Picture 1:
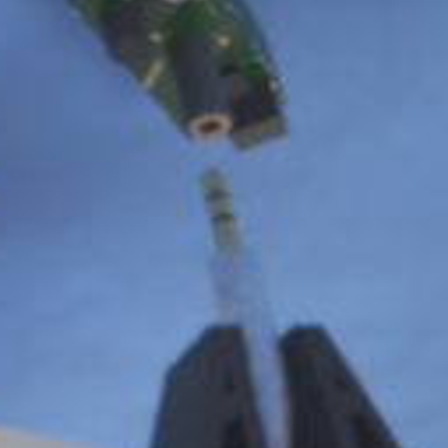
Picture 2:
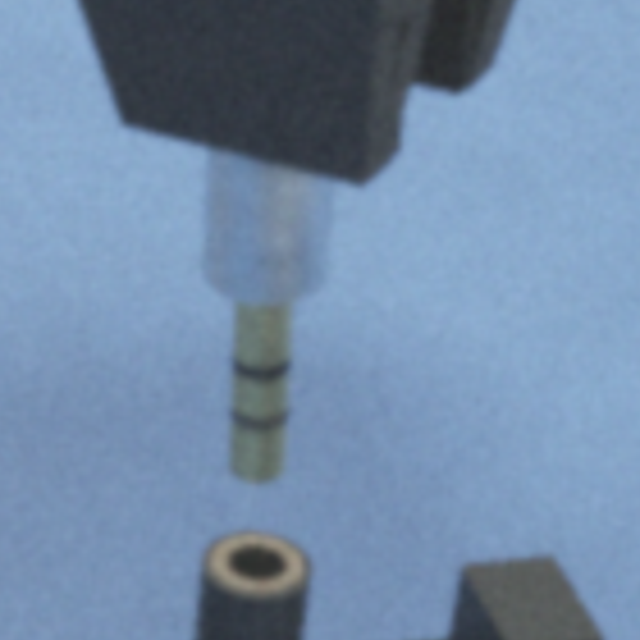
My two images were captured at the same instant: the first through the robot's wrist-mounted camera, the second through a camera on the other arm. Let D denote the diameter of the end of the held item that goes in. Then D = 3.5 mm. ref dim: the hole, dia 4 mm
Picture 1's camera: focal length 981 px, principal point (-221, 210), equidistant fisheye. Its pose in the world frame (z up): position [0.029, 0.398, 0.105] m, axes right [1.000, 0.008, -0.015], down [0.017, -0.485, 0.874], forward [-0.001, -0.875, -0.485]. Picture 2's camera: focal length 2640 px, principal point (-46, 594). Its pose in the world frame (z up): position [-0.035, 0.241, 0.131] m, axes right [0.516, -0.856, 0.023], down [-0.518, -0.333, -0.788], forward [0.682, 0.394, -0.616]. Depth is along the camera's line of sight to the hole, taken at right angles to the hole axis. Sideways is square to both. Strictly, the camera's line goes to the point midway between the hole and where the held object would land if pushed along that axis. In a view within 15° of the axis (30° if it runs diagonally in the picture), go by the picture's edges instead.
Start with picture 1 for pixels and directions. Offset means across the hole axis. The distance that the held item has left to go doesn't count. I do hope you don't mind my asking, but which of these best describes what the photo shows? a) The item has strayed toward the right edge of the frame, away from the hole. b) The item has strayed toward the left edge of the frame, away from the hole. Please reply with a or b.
b
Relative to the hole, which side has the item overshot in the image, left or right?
Left
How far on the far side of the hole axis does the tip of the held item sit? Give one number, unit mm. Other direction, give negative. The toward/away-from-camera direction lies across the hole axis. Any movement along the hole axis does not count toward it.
-1
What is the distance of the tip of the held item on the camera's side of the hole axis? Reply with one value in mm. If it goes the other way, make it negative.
1
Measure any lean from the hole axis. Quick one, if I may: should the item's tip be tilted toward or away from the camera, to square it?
Toward
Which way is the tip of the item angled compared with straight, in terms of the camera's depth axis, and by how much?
Away from the camera, 3°
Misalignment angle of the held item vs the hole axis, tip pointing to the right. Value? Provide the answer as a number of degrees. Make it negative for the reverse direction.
-1
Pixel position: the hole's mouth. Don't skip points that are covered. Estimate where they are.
(209, 126)
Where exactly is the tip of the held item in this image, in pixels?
(211, 172)
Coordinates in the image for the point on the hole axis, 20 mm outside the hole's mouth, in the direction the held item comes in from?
(238, 252)
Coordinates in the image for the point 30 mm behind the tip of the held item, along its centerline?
(256, 372)
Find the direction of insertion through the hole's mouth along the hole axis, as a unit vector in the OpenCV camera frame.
[0.02, -0.87, 0.48]
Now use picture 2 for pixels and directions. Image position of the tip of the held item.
(256, 474)
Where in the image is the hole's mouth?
(257, 563)
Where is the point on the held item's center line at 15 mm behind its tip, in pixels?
(266, 257)
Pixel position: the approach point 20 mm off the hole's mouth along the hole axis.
(289, 290)
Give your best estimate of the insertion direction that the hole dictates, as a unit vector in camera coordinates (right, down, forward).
[-0.02, 0.79, 0.62]
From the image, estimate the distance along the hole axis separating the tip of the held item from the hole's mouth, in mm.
8 mm
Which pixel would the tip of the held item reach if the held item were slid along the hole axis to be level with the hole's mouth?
(245, 575)
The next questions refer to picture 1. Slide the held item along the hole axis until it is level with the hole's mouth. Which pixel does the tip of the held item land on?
(200, 126)
